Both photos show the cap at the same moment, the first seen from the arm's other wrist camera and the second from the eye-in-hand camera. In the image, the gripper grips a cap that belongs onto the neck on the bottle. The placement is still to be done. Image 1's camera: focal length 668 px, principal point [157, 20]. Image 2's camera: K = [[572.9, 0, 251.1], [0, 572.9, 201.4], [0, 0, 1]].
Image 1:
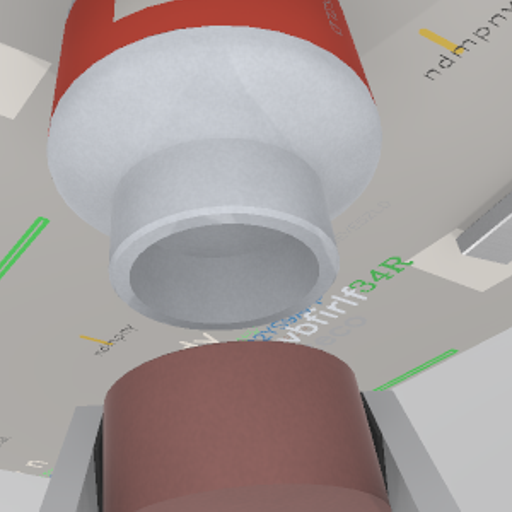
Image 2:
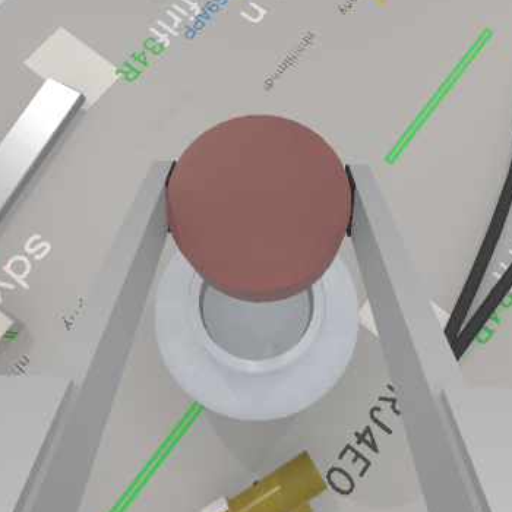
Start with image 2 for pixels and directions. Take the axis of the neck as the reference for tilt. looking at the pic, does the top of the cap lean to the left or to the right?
left
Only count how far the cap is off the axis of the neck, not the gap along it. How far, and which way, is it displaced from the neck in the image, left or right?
1.4 mm right
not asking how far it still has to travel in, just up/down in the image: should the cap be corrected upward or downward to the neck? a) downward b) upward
a
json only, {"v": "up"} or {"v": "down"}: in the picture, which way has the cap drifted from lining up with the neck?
{"v": "up"}
